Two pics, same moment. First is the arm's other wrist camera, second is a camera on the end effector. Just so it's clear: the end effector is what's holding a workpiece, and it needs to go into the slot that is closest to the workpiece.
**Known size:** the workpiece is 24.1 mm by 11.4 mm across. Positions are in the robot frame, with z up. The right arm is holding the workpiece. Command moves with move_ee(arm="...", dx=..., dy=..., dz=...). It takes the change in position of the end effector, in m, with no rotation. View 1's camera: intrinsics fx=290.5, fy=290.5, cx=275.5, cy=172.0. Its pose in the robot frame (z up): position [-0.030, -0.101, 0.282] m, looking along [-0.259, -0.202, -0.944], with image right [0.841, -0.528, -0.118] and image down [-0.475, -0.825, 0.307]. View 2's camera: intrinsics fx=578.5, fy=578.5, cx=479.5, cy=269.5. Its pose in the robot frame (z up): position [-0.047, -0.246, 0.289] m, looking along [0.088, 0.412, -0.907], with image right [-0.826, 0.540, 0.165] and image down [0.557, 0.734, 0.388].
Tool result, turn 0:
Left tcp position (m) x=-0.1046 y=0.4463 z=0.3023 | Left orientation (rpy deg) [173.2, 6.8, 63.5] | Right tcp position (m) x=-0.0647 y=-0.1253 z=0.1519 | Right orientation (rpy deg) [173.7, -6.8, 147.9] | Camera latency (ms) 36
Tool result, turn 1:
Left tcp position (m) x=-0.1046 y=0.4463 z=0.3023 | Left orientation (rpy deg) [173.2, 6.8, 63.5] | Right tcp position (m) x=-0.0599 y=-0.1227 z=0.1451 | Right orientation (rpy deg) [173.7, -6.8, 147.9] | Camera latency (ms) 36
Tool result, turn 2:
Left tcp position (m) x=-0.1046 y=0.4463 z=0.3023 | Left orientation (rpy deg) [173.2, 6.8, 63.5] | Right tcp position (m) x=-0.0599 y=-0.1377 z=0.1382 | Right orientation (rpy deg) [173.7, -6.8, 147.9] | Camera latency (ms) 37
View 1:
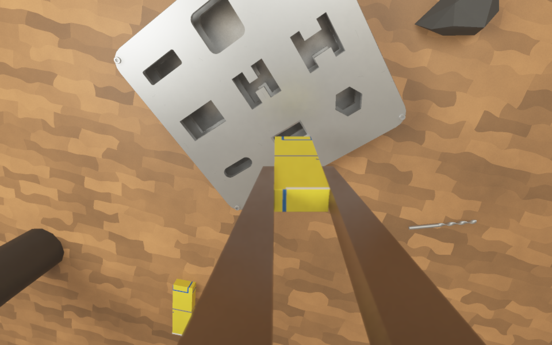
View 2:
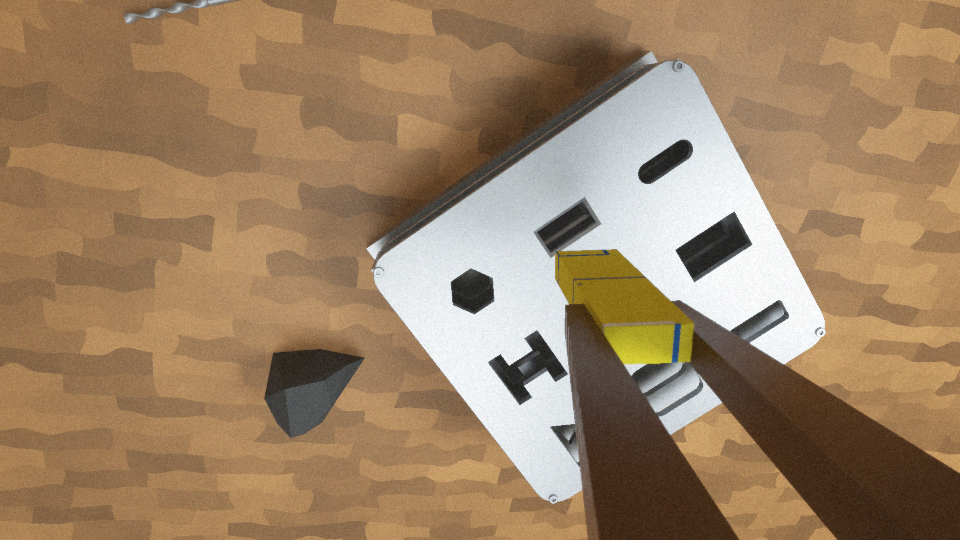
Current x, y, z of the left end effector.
x=-0.1046 y=0.4463 z=0.3023
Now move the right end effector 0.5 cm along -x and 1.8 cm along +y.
move_ee(arm="right", dx=-0.0050, dy=0.0180, dz=0.0000)
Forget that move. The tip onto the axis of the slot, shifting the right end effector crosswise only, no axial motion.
move_ee(arm="right", dx=-0.0047, dy=-0.0052, dz=-0.0008)
